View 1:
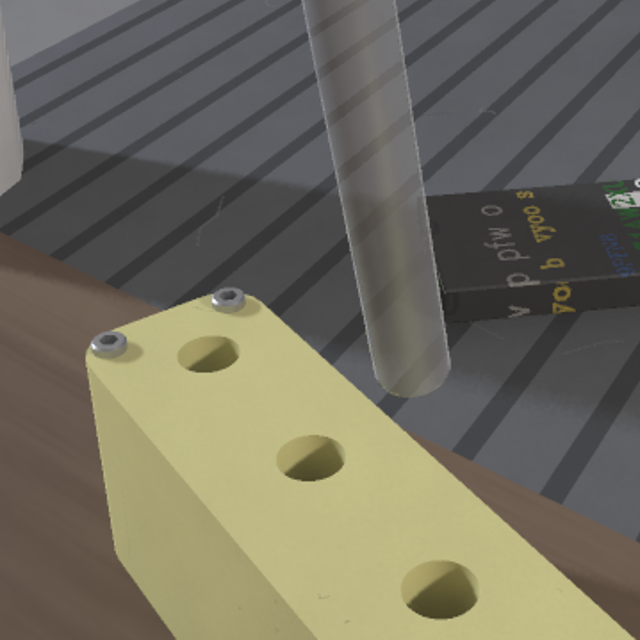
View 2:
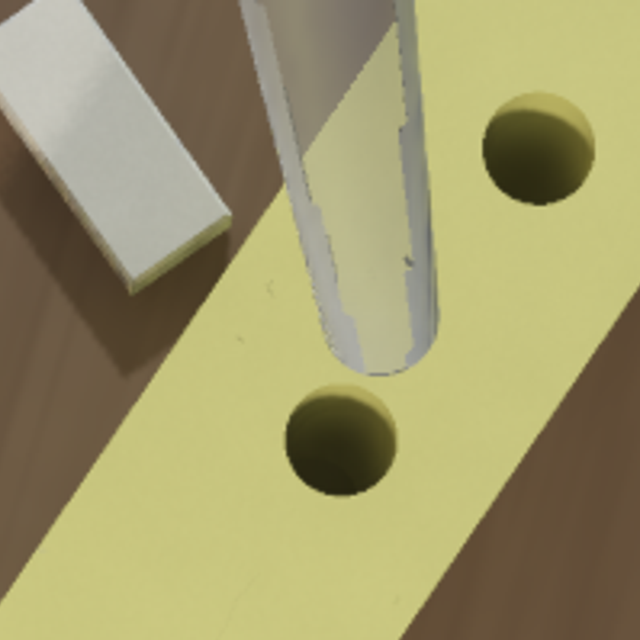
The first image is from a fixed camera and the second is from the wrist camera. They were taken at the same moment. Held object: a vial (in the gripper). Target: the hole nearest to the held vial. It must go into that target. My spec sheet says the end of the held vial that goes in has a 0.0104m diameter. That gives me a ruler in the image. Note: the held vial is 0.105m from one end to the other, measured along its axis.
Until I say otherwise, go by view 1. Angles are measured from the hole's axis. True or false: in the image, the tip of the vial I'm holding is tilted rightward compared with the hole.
True

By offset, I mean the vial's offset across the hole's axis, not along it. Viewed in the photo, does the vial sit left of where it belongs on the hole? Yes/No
Yes

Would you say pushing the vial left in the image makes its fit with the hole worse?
Yes

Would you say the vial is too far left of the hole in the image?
Yes

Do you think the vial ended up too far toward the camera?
No

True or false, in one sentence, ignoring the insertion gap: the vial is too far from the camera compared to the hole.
True, it is too far from the camera.

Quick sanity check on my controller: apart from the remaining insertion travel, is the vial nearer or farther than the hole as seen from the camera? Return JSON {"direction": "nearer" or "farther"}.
{"direction": "farther"}

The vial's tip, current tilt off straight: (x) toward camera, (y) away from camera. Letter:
y

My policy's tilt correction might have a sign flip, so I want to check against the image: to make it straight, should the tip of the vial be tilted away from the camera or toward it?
The tip should be tilted toward the camera.

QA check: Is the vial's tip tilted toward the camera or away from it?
The tip is tilted 6° away from the camera.
